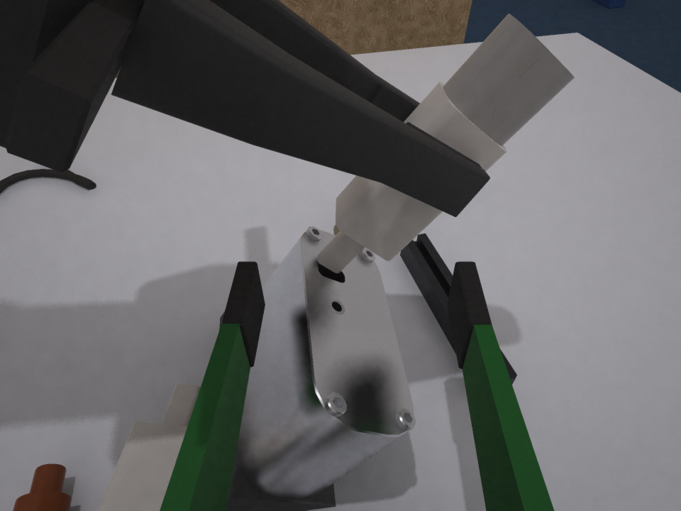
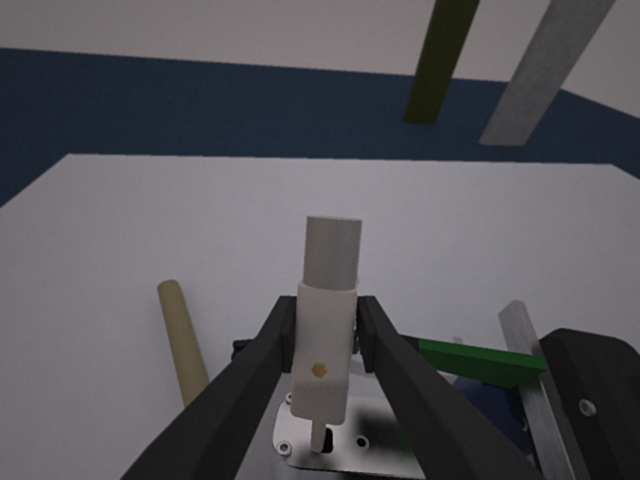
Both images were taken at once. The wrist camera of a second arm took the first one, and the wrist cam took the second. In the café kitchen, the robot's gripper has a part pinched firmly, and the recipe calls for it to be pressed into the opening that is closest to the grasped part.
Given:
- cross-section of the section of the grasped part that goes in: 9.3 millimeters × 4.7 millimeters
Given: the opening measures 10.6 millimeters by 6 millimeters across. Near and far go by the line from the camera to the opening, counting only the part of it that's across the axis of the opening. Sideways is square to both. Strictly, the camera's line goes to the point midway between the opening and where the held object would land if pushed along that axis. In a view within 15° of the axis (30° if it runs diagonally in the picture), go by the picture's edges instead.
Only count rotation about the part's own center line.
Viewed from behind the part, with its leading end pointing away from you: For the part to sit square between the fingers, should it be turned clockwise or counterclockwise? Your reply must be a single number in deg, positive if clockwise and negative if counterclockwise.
-10
